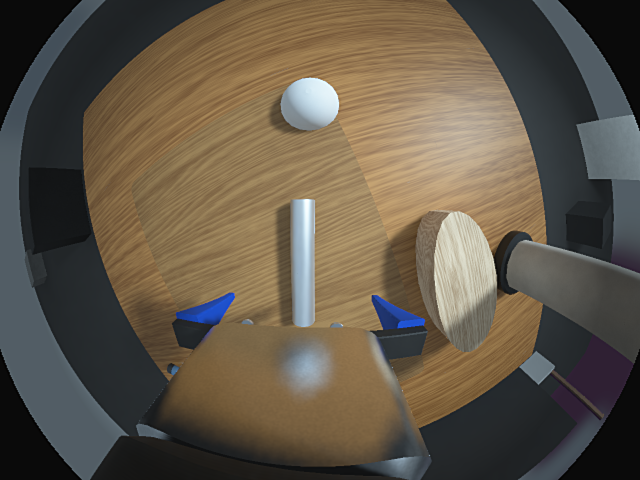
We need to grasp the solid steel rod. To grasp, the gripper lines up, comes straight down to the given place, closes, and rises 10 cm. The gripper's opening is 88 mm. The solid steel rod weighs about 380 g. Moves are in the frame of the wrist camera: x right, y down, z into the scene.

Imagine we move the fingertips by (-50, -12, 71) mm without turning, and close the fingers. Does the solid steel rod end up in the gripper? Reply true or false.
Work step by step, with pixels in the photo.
Open fingertips: (216, 263) and (301, 266)
Their height above the table: 11 mm
Way in: a finger hits the solid steel rod at (301, 267).
Answer: false
